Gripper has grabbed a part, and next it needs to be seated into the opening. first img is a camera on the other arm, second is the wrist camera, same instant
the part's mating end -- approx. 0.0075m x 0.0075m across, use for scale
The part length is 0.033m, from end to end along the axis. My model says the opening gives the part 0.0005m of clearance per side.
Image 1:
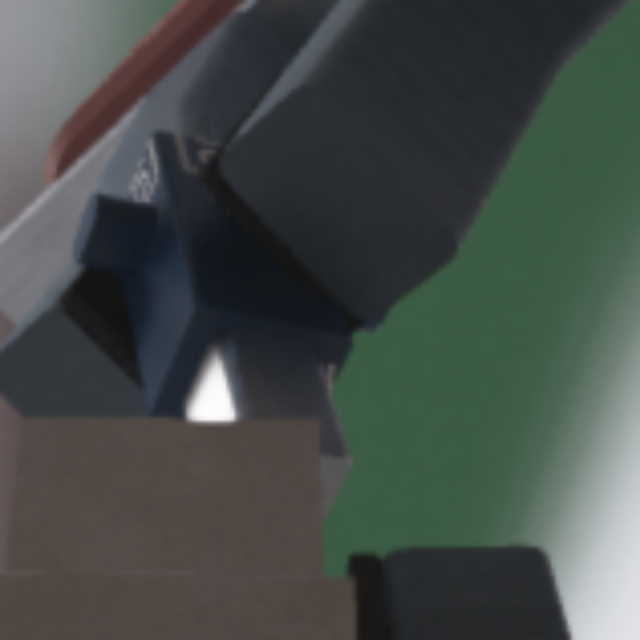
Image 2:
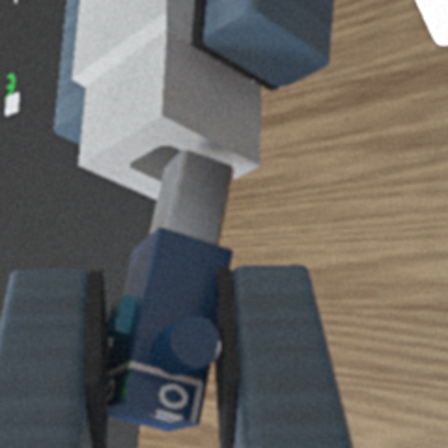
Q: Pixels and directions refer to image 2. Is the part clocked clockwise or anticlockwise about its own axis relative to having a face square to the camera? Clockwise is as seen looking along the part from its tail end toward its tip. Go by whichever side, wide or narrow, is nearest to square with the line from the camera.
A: Clockwise
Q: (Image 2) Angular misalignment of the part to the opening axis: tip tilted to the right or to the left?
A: Right
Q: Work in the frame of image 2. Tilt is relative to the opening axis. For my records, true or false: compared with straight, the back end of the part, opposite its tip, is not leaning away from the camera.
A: False
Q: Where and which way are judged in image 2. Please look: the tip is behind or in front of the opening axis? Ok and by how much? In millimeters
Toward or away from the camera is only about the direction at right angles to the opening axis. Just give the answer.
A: In front, 5.4 mm
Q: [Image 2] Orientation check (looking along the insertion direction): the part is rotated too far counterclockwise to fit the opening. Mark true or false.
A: True
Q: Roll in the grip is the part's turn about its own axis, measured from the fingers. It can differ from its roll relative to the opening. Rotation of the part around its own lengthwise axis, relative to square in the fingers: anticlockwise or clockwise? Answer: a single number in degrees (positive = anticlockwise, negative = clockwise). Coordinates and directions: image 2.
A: -20
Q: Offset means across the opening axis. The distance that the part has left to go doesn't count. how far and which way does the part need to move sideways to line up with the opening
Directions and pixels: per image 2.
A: 4.0 mm left
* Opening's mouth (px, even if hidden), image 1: x=171, y=522
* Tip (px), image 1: x=280, y=493
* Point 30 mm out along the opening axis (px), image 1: x=182, y=221
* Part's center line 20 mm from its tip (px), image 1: x=231, y=305
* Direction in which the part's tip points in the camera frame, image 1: [0.12, 0.70, -0.71]
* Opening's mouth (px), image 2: x=168, y=165
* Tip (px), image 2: x=199, y=167
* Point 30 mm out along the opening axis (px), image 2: x=156, y=380
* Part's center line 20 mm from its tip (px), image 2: x=168, y=314
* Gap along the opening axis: 3.1 mm
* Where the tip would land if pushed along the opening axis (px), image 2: x=200, y=146
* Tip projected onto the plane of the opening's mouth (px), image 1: x=281, y=528
